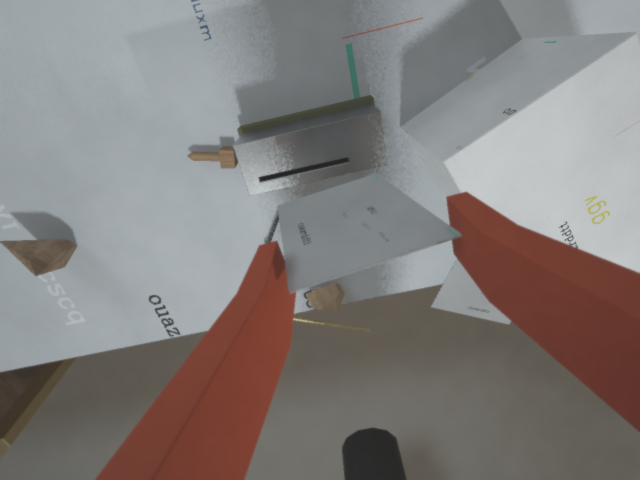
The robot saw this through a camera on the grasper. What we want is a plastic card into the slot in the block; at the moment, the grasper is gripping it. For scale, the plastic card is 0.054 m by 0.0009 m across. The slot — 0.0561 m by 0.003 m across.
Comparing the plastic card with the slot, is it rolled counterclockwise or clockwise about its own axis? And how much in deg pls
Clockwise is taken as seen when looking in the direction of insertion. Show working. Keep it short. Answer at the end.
Across its tip, its midline runs from (280, 205) to (373, 175)
Matched to the slot, that would run from (279, 202) to (374, 177)
So it's rolled about 3° counterclockwise
=> Counterclockwise, 3°
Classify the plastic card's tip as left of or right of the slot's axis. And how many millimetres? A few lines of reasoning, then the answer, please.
Tip at (327, 190), slot at (303, 170)
Gap along the axis ≈ 37.2 mm
Pushed straight in, it lands at (323, 169)
Its miss has a component of 19.9 px right
Scale that way ≈ 1.63 px/mm
Offset = 19.9 / 1.63 = 12.2 mm
=> Right, 12.2 mm
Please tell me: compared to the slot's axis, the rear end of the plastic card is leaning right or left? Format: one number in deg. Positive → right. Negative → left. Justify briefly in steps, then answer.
Tip at (327, 190)
50 mm back along its center line: (348, 222)
If it were straight, that would be at (334, 234)
The difference has a component of 15.1 px right
At about 2.56 px/mm, that's 15.1 / 2.56 = 5.9 mm
Its rear end leans asin(5.9 / 50) = 7° that way, so its tip points left
=> 7
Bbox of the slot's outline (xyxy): [258, 157, 349, 182]
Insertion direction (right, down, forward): [-0.04, -0.47, 0.88]
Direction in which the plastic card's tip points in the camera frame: [-0.15, -0.38, 0.91]
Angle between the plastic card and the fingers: 9°
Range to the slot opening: 21.8 cm
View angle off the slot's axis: 17°
